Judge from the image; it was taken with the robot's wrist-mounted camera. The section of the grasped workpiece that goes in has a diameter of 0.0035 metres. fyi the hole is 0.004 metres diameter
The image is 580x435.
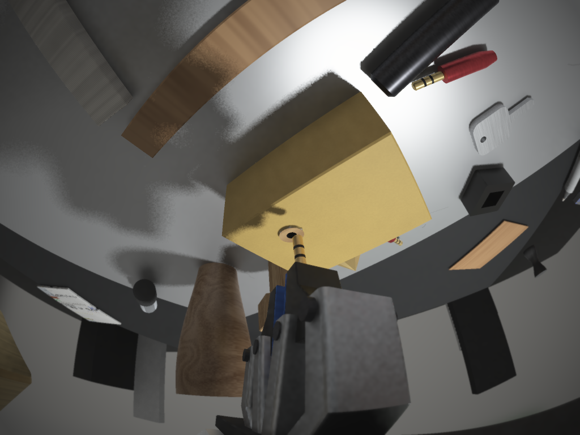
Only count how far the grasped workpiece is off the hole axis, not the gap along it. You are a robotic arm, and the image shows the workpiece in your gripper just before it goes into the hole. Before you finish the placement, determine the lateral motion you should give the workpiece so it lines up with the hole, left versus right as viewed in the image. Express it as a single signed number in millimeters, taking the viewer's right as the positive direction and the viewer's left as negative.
-1.9 mm
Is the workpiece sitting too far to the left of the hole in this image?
No
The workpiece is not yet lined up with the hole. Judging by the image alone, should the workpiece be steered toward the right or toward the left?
Toward the left
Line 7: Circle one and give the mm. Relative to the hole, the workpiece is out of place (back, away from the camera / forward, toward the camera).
Forward, toward the camera, 10.3 mm
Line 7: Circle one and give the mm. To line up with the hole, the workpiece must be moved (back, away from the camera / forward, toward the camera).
Back, away from the camera, 10.3 mm
